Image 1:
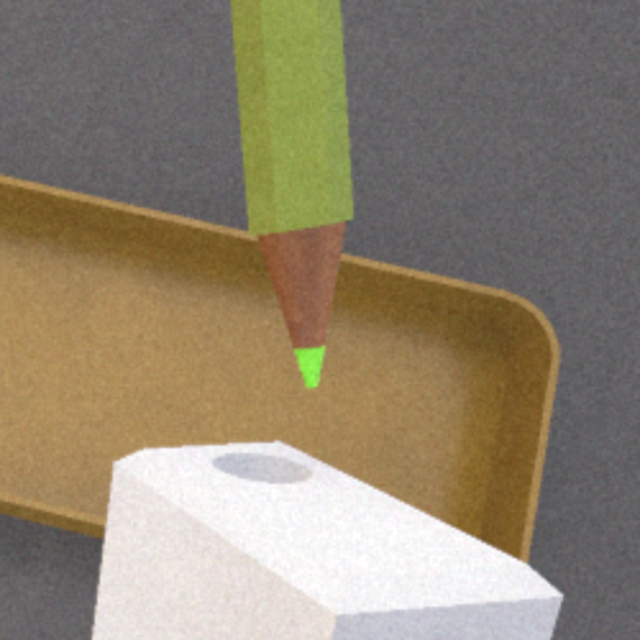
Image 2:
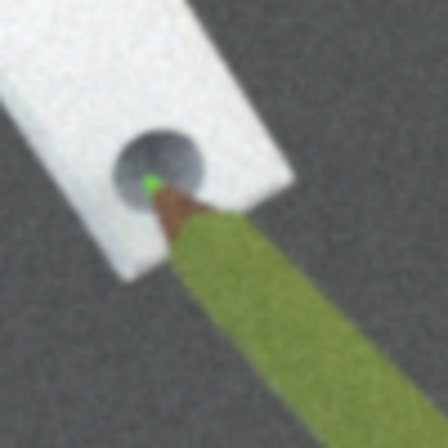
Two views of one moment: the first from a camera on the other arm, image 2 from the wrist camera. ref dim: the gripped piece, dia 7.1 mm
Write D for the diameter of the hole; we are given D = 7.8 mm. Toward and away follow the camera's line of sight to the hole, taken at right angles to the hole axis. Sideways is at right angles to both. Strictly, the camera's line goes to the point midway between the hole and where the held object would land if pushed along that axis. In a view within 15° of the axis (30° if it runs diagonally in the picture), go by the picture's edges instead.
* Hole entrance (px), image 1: [261, 467]
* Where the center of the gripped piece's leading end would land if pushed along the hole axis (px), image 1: [294, 480]
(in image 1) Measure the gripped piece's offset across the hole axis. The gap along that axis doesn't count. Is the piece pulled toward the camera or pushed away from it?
pulled
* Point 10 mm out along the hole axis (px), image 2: [181, 216]
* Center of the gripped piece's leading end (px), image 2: [147, 179]
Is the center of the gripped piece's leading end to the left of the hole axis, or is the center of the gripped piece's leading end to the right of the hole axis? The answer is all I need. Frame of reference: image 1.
Right
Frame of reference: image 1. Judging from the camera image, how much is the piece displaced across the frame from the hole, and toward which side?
2.6 mm toward the right
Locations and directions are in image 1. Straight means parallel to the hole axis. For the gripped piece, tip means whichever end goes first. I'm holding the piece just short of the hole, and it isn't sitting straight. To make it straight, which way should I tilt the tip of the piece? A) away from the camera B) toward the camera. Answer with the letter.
A
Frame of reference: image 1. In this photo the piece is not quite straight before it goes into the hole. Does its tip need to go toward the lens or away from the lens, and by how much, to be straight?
Away from the lens, 4°
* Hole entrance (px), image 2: [158, 172]
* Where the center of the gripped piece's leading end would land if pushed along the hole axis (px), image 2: [130, 146]
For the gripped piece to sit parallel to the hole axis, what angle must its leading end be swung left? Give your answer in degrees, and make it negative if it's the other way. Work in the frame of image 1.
13
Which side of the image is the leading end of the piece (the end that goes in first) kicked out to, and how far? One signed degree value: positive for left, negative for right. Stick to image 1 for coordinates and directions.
-13°
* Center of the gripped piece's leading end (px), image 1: [311, 386]
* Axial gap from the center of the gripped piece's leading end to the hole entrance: 7.8 mm
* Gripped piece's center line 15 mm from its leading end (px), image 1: [298, 191]
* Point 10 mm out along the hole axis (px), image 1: [281, 350]
